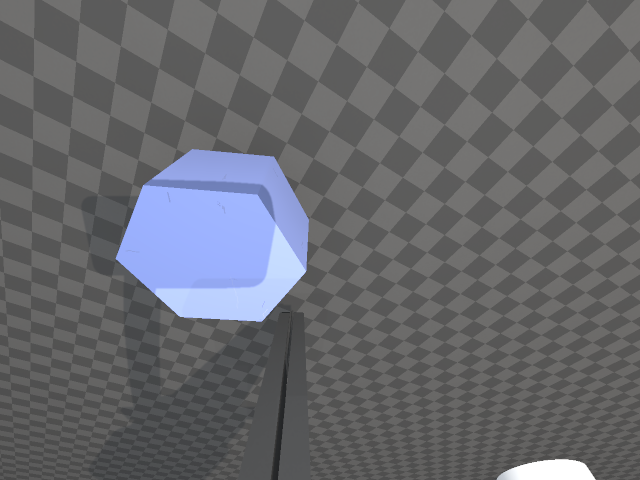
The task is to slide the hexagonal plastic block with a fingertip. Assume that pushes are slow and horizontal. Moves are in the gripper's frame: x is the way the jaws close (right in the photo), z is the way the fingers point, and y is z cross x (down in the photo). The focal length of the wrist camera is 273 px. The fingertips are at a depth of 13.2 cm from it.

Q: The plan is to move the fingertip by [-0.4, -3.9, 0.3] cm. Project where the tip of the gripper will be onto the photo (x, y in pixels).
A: [279, 255]

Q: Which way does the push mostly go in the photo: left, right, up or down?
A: up

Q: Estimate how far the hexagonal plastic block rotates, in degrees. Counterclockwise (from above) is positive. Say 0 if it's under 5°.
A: 14
